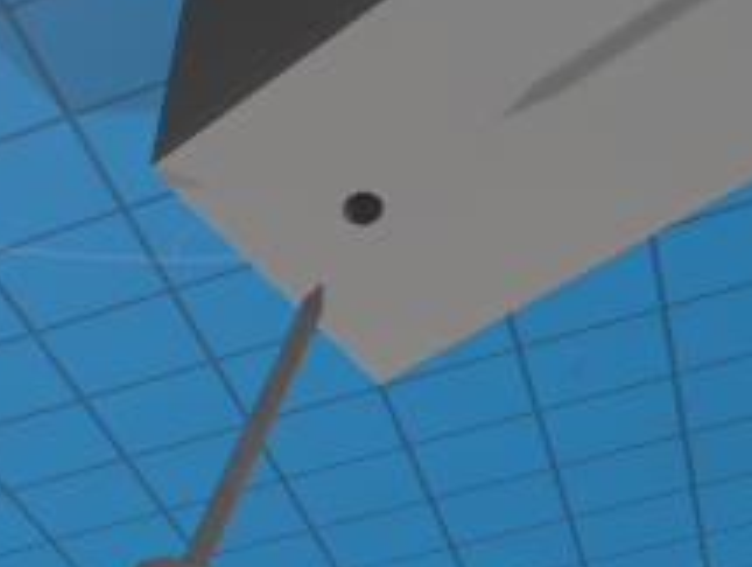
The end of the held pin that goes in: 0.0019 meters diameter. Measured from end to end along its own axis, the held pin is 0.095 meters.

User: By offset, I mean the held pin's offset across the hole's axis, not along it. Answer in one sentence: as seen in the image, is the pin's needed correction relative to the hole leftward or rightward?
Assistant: Its needed correction is rightward.
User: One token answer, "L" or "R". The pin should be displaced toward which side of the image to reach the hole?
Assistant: R
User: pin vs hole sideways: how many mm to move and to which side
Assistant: 2.6 mm, right
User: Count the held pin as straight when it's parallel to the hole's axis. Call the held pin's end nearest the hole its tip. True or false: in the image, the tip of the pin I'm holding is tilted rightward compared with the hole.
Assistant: True
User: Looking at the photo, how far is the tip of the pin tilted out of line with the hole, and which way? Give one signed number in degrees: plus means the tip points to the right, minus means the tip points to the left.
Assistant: 12°
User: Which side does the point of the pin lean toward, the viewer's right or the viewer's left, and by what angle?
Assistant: The viewer's right, 12°
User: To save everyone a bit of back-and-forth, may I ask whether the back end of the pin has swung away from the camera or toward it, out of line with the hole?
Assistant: Toward
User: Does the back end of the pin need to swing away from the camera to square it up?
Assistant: Yes
